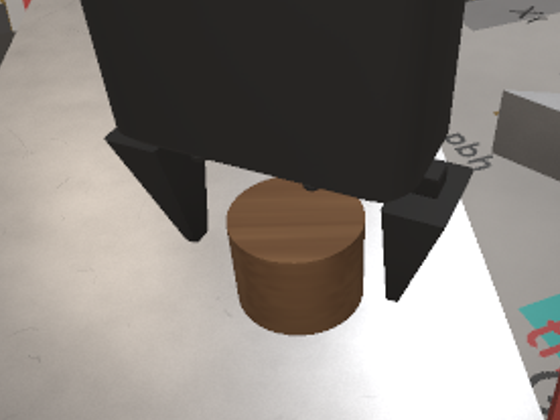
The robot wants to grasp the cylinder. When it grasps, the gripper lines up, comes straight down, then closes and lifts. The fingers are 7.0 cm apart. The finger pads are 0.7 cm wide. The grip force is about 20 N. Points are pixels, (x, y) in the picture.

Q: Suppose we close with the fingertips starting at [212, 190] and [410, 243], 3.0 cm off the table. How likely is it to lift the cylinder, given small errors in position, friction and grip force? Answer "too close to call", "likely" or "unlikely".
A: too close to call
